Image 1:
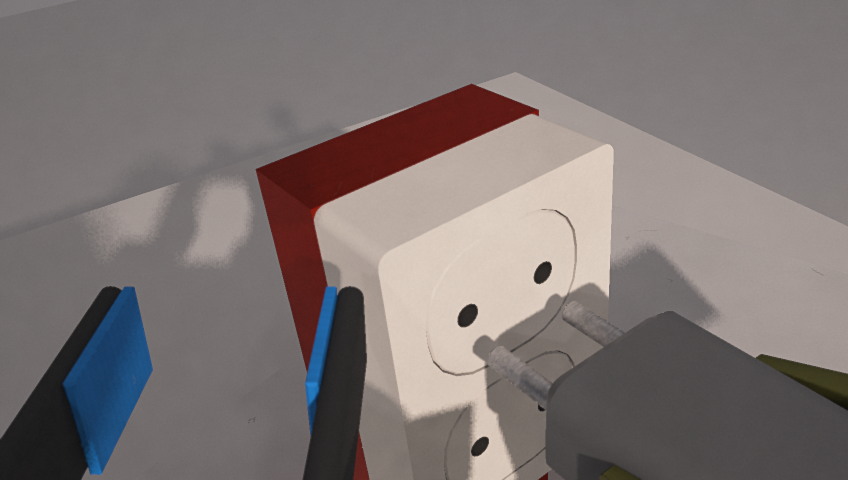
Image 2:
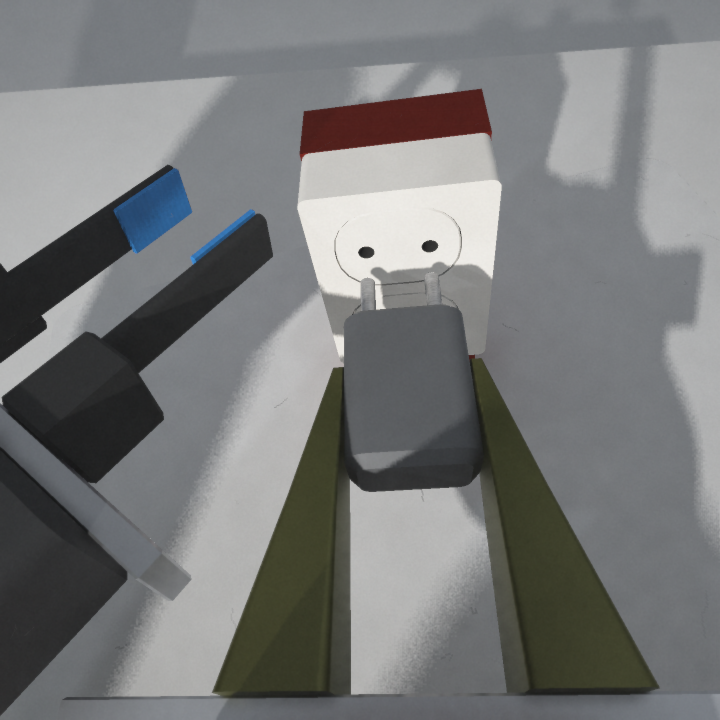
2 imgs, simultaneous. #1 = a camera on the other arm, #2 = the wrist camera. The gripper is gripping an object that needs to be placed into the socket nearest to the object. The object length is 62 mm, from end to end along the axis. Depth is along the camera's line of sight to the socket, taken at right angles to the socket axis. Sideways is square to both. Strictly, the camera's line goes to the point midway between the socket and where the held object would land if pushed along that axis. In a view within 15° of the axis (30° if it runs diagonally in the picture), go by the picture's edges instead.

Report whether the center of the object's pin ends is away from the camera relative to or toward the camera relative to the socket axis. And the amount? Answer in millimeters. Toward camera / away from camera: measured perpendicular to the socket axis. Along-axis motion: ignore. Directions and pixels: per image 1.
3.6 mm away
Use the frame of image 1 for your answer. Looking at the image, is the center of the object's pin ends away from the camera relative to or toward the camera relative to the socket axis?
away
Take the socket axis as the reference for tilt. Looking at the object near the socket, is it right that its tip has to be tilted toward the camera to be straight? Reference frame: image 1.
No
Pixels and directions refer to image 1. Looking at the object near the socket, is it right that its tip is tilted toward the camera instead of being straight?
Yes
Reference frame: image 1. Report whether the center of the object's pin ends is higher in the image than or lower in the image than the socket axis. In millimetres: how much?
3.2 mm lower
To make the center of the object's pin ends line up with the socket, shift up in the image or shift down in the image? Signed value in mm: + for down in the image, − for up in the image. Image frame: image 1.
-3.2
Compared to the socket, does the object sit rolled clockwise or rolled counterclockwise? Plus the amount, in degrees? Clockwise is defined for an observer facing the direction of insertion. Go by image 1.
1 degree clockwise
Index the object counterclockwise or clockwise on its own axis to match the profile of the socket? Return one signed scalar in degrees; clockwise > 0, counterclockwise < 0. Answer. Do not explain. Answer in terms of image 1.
-1
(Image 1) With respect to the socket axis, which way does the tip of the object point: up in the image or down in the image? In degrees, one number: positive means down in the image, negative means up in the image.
0
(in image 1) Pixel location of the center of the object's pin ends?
(532, 331)
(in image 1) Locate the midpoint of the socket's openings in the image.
(506, 293)
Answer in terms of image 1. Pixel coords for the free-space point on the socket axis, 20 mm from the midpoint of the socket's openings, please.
(584, 344)
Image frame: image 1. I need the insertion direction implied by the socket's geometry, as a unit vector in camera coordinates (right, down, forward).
[-0.60, -0.39, 0.70]
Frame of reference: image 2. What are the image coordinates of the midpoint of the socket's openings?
(397, 249)
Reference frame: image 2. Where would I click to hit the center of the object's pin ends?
(399, 278)
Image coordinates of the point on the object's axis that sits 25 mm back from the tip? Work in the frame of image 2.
(404, 347)
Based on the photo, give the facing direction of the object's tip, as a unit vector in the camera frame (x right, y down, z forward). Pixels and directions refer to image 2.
[-0.02, -0.84, 0.54]
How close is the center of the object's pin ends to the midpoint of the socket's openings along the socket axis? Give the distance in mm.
7.3 mm
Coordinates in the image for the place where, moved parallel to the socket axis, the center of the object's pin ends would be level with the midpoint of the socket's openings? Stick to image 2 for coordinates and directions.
(398, 261)
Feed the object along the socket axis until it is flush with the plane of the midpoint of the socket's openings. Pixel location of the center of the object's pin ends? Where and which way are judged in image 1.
(506, 314)
